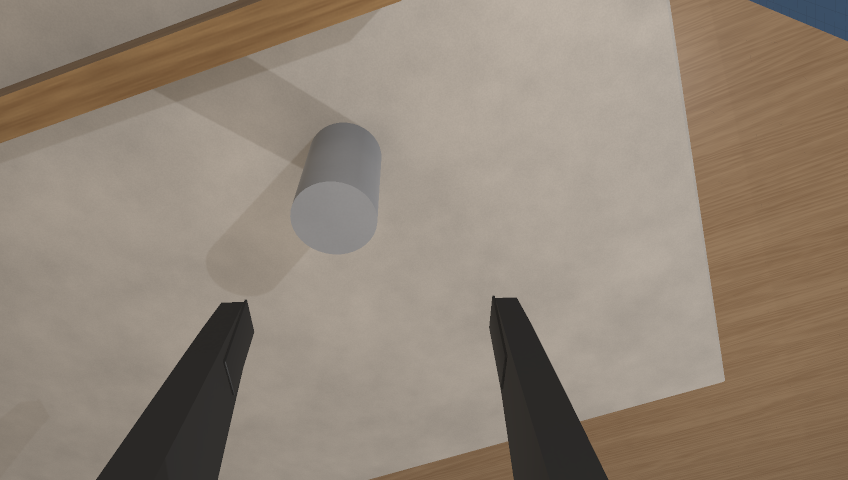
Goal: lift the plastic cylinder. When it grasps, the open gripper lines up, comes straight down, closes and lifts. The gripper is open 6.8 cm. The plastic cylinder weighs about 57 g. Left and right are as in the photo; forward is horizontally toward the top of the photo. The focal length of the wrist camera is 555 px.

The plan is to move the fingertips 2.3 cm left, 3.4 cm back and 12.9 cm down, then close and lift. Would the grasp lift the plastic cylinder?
Yes

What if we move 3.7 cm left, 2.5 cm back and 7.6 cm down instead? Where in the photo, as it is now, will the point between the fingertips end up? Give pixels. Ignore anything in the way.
(294, 238)

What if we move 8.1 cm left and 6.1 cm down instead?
(159, 206)
